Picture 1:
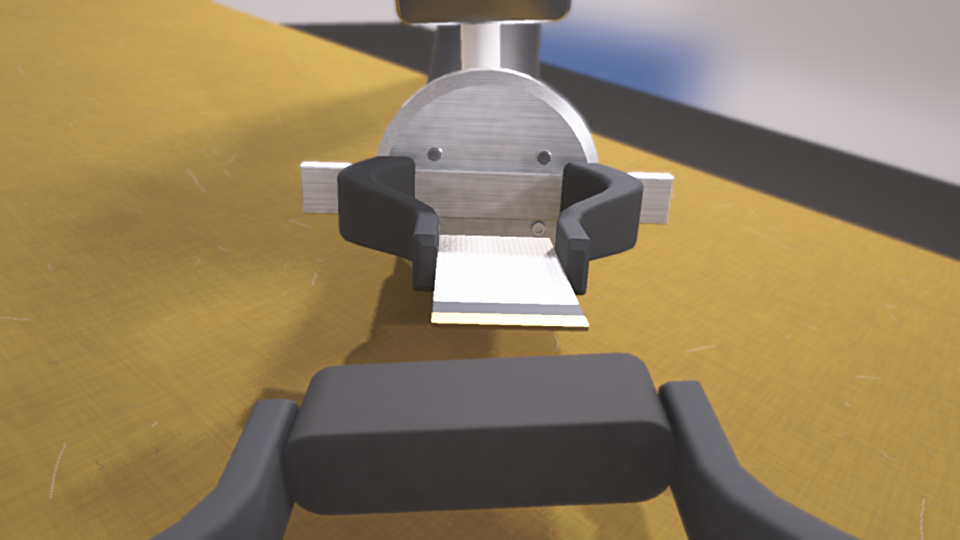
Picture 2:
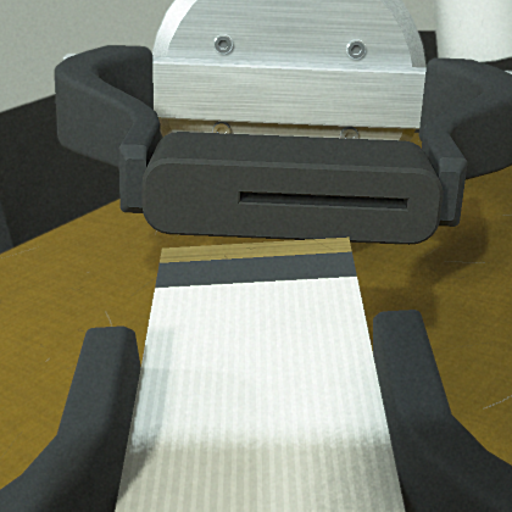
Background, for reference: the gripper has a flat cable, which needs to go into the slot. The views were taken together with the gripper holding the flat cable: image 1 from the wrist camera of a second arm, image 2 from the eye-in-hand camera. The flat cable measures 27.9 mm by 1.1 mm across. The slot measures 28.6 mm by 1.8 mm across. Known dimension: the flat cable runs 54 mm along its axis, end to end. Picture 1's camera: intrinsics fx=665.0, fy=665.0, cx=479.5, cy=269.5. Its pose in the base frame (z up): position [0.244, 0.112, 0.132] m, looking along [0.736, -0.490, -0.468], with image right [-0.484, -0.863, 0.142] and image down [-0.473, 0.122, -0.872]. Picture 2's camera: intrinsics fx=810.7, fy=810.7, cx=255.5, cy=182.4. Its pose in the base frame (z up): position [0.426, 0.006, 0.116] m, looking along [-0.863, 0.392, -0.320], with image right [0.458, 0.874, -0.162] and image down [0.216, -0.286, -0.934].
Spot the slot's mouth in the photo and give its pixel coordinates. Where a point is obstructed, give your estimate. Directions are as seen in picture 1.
(443, 392)
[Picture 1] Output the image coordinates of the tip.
(510, 326)
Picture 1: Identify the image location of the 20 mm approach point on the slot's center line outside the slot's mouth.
(448, 324)
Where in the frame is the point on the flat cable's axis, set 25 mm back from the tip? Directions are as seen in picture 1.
(501, 277)
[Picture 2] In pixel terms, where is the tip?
(255, 246)
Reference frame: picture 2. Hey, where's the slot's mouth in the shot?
(323, 201)
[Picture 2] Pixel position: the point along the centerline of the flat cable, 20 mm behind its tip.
(256, 329)
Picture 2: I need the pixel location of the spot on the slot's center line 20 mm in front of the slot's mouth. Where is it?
(330, 251)
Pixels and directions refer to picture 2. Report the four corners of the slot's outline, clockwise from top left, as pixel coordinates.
(240, 192), (408, 199), (406, 209), (239, 202)
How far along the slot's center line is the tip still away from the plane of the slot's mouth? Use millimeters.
18.6 mm
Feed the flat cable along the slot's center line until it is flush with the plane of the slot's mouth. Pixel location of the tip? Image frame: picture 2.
(258, 200)
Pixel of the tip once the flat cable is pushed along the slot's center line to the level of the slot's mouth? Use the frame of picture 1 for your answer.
(515, 391)
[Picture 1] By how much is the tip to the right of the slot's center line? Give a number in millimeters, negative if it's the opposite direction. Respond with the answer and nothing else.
11.1
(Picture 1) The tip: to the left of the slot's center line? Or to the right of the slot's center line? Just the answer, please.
Right
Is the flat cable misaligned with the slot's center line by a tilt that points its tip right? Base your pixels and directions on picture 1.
Yes
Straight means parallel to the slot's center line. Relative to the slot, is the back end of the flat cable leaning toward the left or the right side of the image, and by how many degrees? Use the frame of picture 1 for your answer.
Toward the left side, 2 degrees
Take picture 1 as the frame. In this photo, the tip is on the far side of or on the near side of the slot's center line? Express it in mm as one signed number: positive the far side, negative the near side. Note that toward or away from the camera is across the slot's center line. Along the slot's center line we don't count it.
-0.3
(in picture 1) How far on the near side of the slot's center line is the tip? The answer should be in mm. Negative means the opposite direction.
0.3
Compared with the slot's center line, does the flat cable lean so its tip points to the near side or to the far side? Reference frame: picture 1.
Near side
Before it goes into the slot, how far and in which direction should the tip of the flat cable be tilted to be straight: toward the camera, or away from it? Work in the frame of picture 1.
7° away from the camera
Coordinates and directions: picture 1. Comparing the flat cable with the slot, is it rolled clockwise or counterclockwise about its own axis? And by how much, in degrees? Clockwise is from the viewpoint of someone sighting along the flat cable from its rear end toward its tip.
Counterclockwise, 6 deg
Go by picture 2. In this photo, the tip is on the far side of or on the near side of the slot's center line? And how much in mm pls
Near side, 0.6 mm
